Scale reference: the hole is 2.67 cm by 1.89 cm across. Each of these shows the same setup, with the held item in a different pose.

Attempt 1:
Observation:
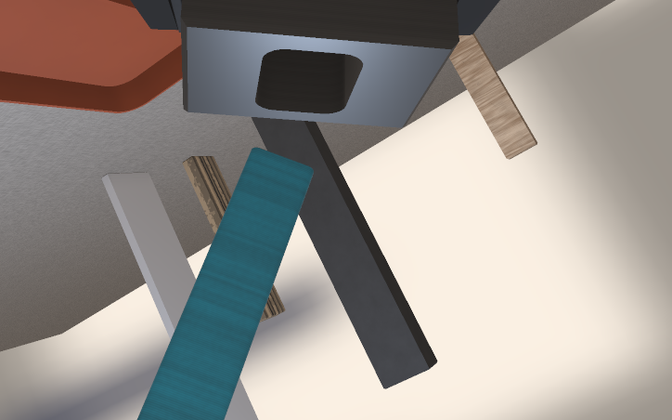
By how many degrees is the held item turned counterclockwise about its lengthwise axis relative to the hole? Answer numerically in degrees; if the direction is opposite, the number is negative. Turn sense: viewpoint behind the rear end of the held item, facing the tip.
-1
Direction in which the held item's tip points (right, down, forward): [0.30, -0.79, 0.53]
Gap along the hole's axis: 17 mm

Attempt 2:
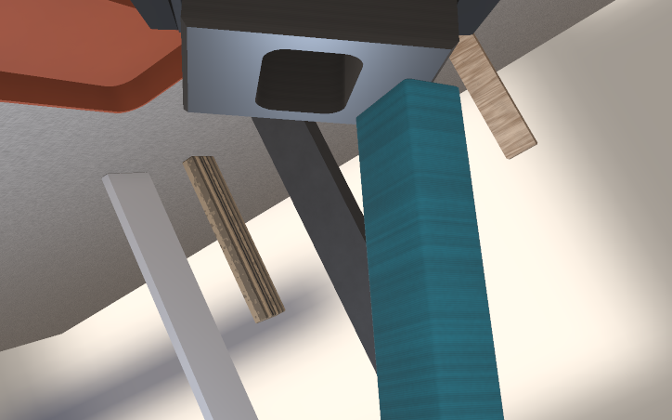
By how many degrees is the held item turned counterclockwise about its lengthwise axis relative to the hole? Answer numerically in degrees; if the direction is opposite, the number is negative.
-17
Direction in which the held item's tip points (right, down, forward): [-0.05, -0.93, 0.36]
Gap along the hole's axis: 2 mm

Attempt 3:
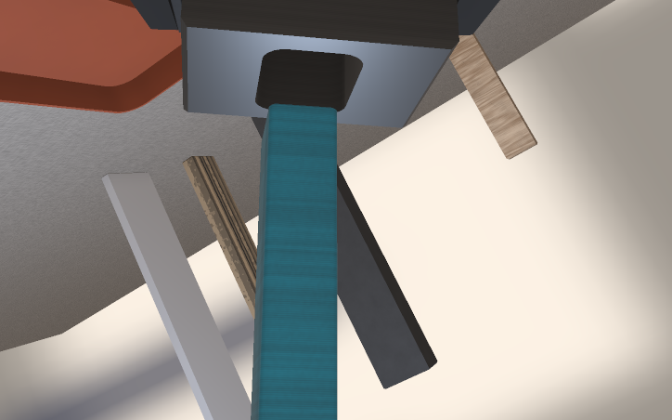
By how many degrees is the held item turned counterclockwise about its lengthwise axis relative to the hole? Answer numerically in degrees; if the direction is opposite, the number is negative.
0
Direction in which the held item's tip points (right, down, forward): [0.01, -0.93, 0.38]
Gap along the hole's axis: 9 mm
